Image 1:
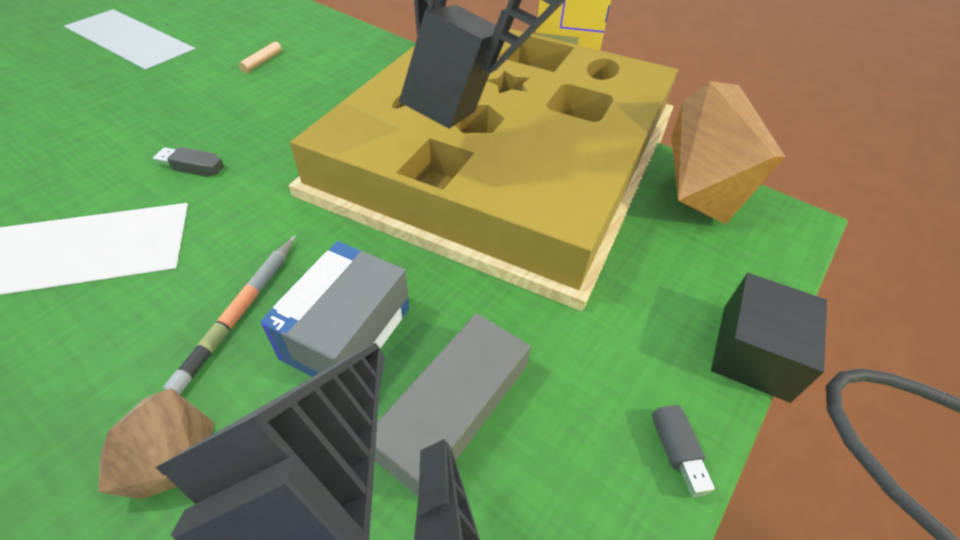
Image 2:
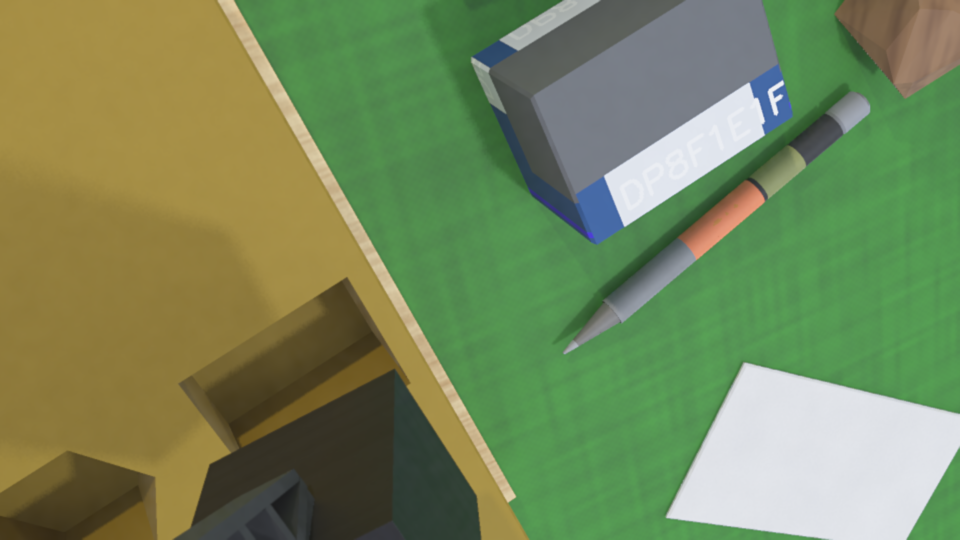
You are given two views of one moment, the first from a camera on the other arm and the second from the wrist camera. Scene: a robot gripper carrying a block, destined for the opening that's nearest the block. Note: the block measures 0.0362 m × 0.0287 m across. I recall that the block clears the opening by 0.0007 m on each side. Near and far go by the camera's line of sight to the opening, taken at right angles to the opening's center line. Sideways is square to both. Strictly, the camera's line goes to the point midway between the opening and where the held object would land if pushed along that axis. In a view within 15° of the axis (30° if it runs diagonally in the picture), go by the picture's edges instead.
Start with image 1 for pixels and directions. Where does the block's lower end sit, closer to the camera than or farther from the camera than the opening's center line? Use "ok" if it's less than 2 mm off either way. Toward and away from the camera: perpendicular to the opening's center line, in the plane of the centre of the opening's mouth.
ok
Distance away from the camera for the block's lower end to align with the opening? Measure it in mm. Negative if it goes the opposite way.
-0.6
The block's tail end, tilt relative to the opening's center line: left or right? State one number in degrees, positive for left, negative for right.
-19.4
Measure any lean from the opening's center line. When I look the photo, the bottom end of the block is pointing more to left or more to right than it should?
left
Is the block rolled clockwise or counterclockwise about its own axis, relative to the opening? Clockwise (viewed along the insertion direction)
Counterclockwise
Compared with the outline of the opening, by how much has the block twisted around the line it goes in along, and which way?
Anticlockwise, 2.8°.
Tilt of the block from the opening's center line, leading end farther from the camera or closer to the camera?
Closer
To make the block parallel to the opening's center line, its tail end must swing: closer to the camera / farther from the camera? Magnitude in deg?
Closer, 8.6°
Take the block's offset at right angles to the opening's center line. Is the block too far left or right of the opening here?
right
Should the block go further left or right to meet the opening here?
left
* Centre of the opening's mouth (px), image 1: x=436, y=162
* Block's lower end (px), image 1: x=438, y=107
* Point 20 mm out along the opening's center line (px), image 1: x=435, y=132
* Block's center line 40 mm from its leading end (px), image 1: x=465, y=29
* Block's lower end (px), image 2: x=345, y=480
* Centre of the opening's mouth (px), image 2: x=300, y=383
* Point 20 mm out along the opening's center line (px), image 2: x=330, y=436
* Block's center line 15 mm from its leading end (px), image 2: x=340, y=530
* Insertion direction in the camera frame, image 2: [-0.41, -0.40, 0.82]
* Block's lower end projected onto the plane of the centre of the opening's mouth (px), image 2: x=290, y=382
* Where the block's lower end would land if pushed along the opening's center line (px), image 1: x=439, y=161
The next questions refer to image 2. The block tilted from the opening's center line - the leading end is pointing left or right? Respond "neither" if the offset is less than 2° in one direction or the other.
Right
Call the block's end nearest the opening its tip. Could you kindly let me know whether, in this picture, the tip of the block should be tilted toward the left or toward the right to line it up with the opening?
The tip should be tilted toward the left.
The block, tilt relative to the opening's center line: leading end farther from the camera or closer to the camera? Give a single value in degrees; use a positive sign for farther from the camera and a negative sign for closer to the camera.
12.0
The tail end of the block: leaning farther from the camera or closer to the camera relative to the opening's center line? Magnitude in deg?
Closer, 12.0°
